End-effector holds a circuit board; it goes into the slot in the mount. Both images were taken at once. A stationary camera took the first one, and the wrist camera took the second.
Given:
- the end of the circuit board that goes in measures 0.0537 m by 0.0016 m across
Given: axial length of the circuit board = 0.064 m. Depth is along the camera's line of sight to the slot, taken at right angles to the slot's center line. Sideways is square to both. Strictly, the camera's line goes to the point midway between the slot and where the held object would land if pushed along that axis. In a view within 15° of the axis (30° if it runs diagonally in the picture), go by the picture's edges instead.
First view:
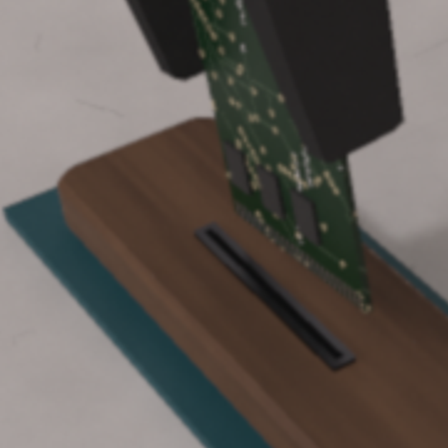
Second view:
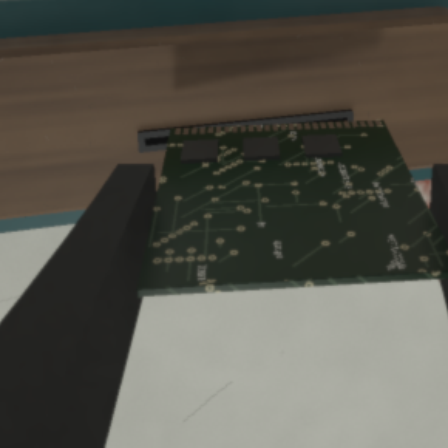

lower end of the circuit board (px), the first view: (300, 259)
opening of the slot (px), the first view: (270, 290)
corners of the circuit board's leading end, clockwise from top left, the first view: (236, 214), (243, 211), (371, 310), (364, 313)
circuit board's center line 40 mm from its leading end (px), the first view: (267, 86)
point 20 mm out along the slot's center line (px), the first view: (260, 215)
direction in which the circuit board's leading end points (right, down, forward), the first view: [0.11, 0.82, 0.56]
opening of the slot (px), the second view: (249, 131)
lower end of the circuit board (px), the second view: (278, 126)
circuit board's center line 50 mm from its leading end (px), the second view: (294, 236)
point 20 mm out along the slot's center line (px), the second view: (261, 164)
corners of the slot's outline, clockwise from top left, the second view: (145, 138), (346, 117), (346, 124), (145, 146)
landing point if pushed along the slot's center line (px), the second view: (271, 112)
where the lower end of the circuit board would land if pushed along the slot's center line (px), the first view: (304, 295)
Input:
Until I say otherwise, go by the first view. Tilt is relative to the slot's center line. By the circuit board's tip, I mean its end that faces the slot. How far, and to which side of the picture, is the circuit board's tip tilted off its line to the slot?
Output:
3° to the right
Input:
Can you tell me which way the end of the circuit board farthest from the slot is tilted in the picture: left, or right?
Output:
Left
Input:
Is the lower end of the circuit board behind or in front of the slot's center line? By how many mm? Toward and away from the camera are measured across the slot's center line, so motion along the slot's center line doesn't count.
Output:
in front, 3 mm
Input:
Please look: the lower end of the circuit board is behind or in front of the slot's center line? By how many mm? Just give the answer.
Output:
in front, 3 mm
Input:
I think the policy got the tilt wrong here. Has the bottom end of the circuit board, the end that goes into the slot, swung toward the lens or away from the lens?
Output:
toward
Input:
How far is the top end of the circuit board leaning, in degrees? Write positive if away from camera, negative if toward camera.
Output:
+7°
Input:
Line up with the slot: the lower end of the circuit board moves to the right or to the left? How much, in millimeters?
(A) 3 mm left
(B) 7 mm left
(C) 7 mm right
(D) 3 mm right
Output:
B
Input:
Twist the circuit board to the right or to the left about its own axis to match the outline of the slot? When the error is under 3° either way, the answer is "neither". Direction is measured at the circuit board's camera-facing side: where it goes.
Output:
neither
